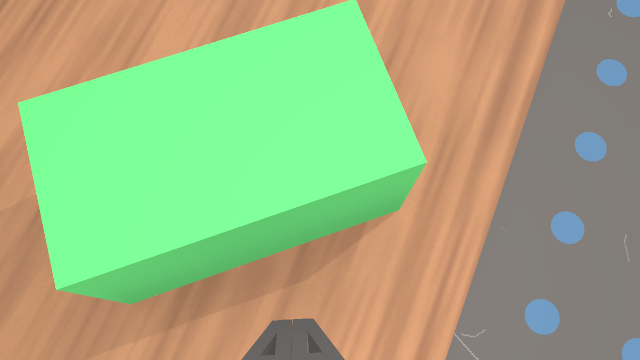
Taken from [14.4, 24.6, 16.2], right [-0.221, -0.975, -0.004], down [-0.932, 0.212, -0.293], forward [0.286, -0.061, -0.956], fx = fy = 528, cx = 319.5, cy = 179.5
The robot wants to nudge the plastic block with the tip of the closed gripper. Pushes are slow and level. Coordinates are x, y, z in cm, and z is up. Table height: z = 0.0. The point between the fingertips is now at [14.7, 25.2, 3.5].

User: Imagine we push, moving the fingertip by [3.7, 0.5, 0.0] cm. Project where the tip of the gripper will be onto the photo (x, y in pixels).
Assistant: [244, 188]

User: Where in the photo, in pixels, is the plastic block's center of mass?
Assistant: [234, 163]

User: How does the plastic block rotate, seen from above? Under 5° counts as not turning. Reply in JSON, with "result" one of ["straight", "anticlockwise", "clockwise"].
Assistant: {"result": "straight"}
